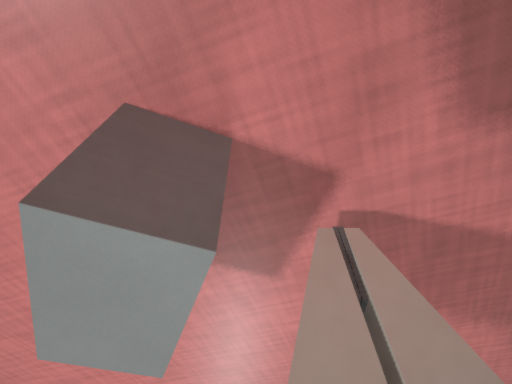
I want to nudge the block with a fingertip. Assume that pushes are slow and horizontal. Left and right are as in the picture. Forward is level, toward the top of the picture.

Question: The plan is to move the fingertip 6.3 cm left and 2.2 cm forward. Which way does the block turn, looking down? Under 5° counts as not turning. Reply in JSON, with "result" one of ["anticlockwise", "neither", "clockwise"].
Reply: {"result": "anticlockwise"}

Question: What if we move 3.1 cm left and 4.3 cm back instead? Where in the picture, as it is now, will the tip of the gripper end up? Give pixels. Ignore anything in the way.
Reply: (244, 316)
